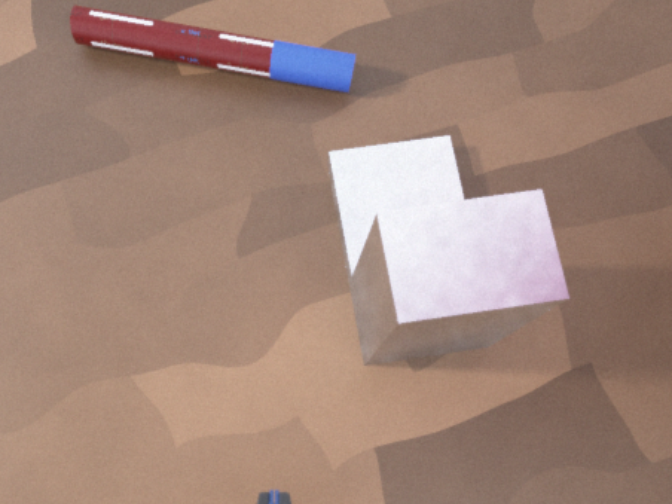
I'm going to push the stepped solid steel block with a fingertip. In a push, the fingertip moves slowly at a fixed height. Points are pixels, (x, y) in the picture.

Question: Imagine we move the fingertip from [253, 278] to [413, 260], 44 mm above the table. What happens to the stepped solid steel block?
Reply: It slides along with almost no turn.
